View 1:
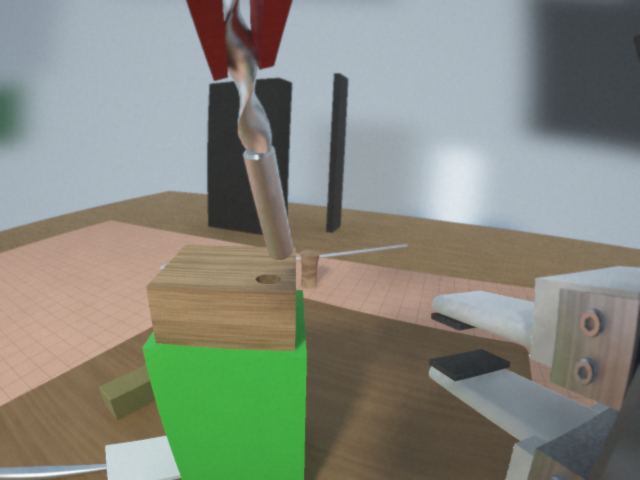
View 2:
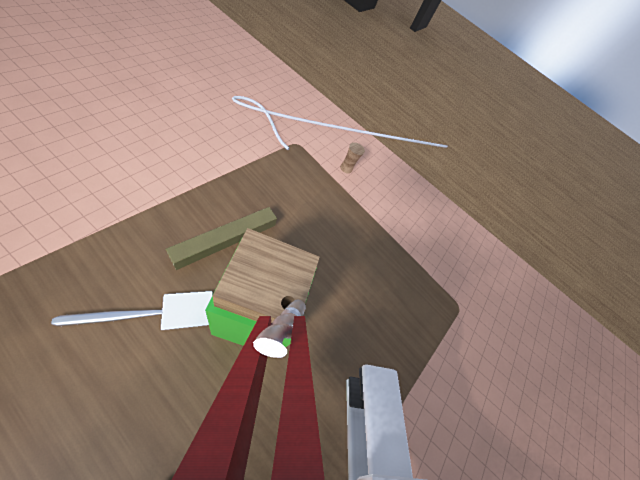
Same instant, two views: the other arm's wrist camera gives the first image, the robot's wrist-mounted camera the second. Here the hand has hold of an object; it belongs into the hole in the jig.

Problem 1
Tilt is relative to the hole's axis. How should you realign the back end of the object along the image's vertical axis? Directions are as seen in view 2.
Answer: Tilt it up
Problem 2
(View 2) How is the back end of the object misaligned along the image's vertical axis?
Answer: Tilted down
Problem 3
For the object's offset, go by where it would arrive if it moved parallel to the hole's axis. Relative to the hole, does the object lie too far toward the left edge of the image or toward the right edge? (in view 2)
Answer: It lies too far toward the right edge.
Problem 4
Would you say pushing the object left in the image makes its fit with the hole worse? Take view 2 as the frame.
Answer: No
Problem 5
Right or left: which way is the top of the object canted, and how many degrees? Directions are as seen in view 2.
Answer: Left, 16 degrees
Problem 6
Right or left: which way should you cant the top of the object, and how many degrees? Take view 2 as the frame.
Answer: Right, 16 degrees
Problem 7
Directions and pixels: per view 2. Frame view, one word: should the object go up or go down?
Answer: up
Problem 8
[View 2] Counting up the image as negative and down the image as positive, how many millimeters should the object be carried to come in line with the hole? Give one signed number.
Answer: -5 mm
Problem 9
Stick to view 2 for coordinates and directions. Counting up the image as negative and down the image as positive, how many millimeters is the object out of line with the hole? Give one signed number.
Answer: +5 mm
